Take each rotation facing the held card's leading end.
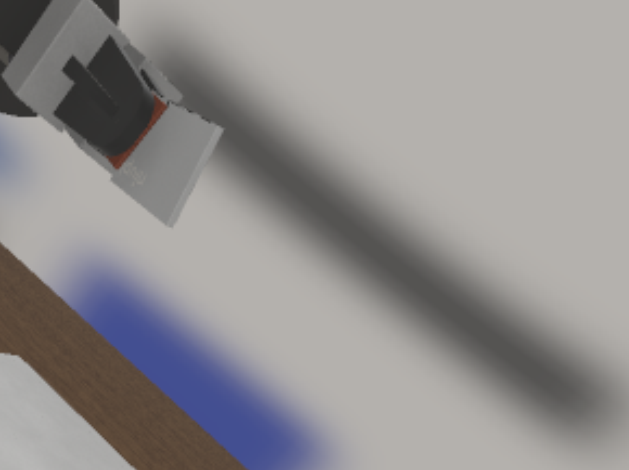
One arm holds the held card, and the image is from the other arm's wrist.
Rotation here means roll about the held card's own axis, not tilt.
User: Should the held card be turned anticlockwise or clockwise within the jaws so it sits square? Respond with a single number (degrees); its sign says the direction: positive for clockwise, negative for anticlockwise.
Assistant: +12
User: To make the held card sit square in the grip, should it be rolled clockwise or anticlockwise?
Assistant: clockwise
